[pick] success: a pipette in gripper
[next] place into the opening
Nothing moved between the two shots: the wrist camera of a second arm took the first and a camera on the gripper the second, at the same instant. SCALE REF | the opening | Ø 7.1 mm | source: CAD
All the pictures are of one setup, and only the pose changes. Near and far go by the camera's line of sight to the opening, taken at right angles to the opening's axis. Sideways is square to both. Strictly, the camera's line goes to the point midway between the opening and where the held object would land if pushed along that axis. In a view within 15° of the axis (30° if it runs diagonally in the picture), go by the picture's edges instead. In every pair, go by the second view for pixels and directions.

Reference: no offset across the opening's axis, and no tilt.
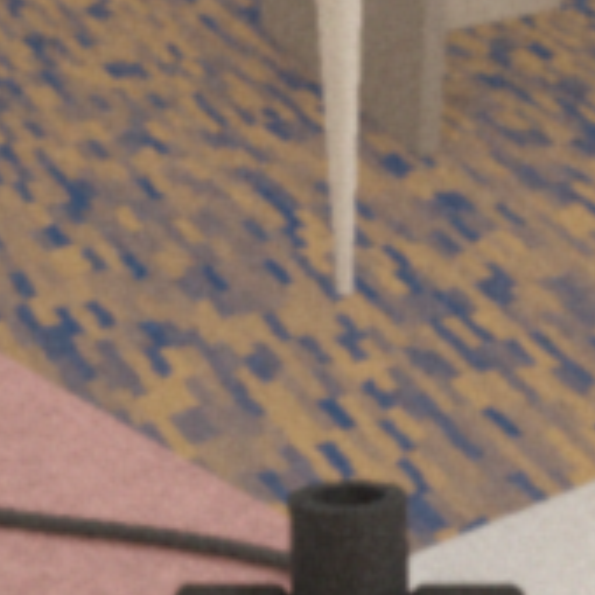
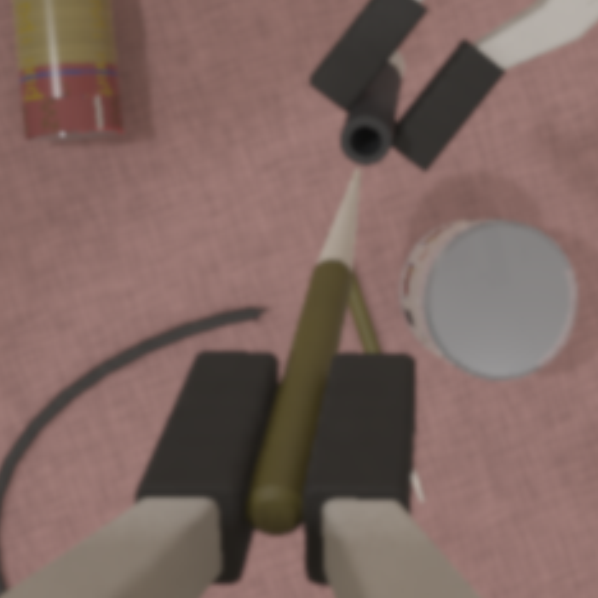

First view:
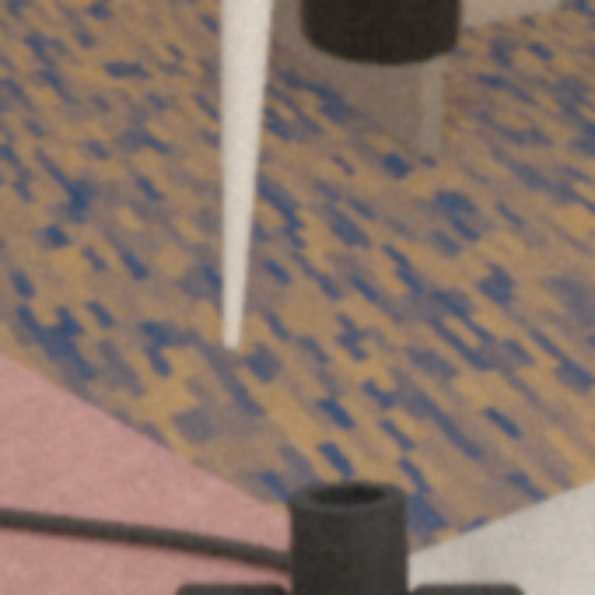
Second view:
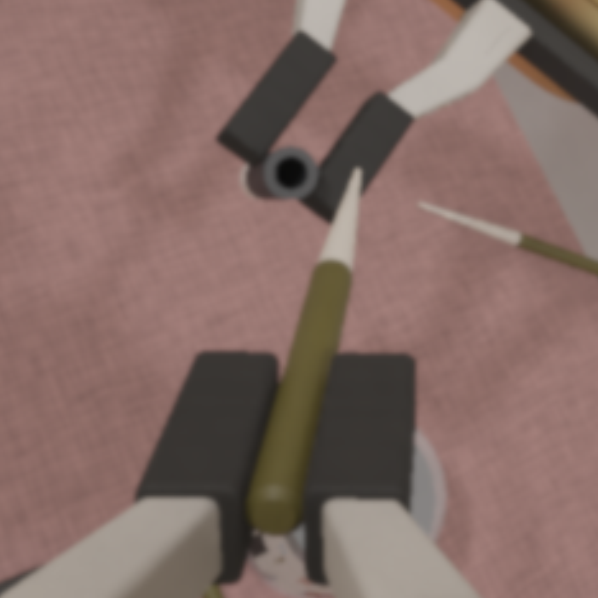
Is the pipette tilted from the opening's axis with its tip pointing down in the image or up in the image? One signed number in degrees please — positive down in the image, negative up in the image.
-22
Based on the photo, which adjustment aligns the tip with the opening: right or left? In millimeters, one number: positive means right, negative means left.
-11.2
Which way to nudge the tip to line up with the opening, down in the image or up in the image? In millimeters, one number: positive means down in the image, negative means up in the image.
-0.1
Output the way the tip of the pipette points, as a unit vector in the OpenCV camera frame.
[-0.01, -0.32, 0.95]

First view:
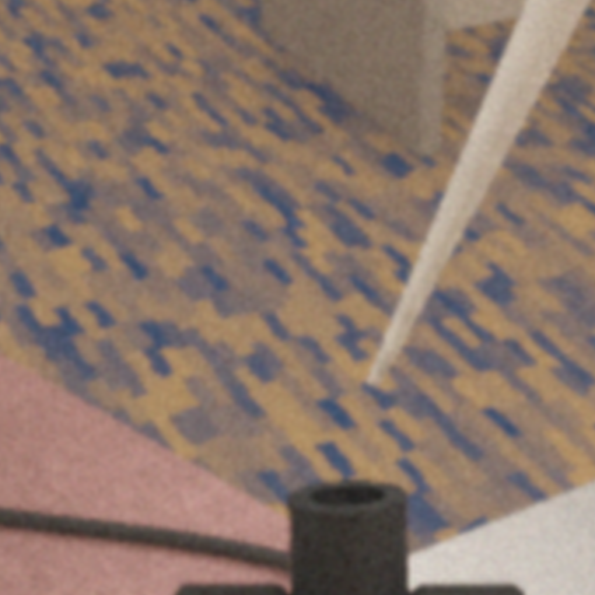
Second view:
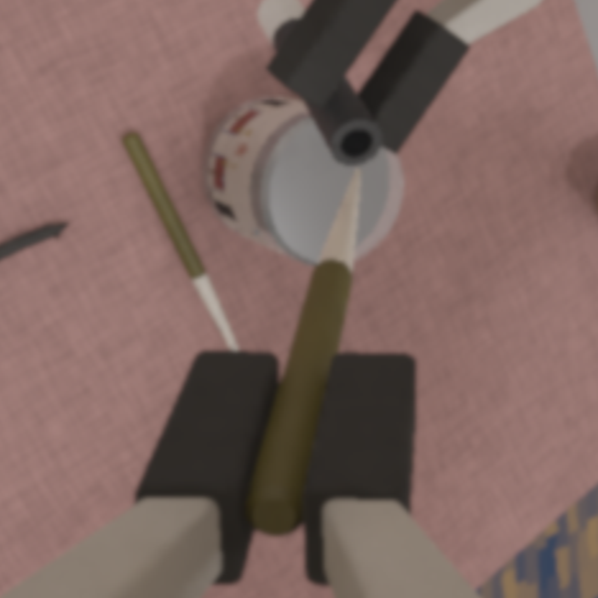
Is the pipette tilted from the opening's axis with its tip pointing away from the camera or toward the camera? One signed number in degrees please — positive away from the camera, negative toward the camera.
23
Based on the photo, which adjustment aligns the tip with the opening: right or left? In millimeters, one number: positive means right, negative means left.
2.6
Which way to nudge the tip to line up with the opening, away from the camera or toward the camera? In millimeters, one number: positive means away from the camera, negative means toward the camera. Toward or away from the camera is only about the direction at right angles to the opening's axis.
1.3
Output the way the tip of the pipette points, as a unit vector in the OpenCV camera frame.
[-0.01, -0.32, 0.95]

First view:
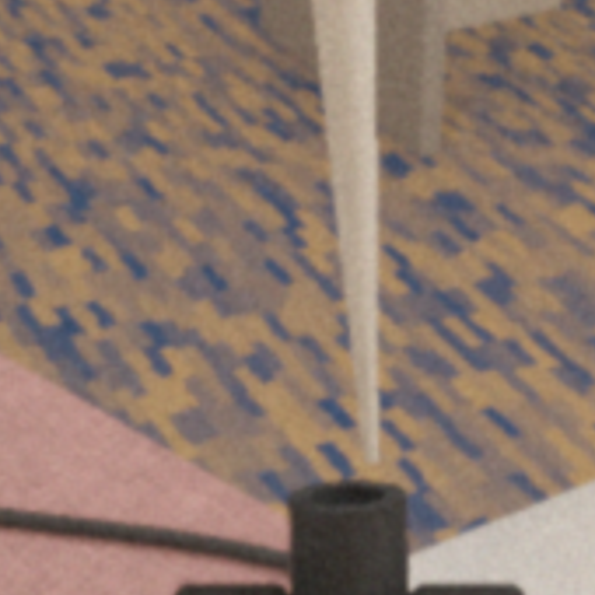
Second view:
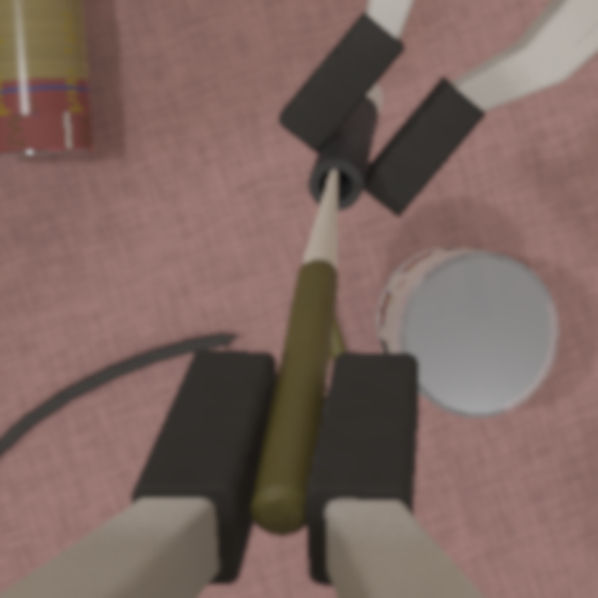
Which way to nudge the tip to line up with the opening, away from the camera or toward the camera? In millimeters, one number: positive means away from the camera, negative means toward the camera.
4.3
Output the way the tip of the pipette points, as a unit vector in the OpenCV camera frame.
[-0.06, -0.32, 0.94]

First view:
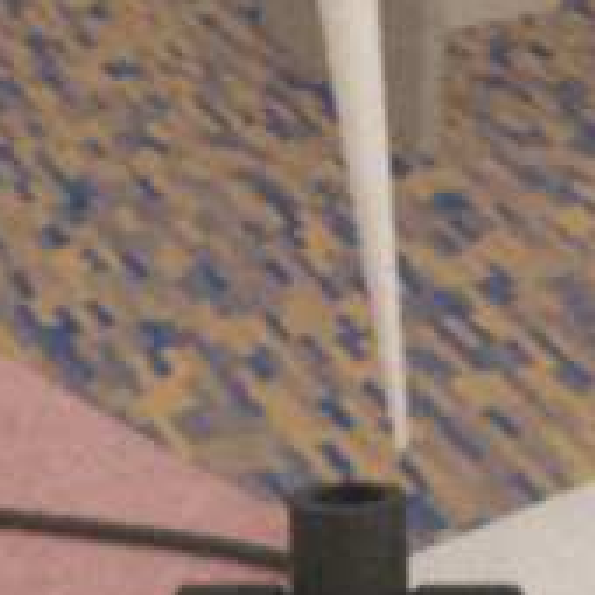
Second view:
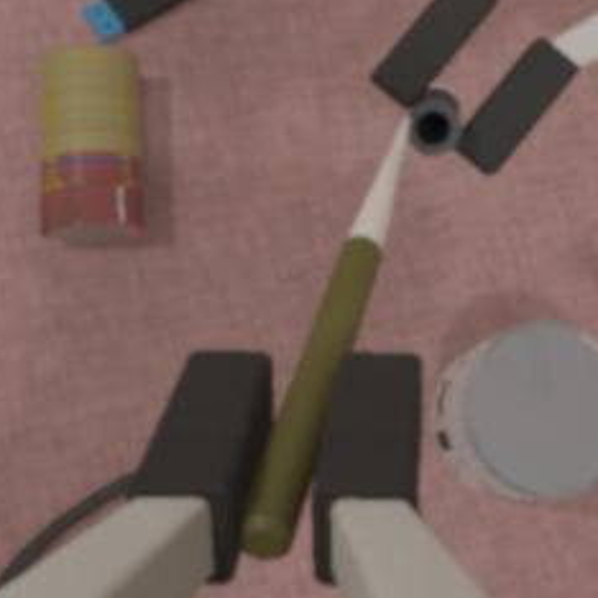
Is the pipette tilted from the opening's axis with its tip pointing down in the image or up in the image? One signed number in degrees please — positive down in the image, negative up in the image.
-21
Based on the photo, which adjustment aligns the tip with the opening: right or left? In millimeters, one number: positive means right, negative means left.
4.9
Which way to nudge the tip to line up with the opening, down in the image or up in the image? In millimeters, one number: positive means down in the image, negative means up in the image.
1.9
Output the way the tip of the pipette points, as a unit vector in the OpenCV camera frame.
[0.09, -0.45, 0.89]
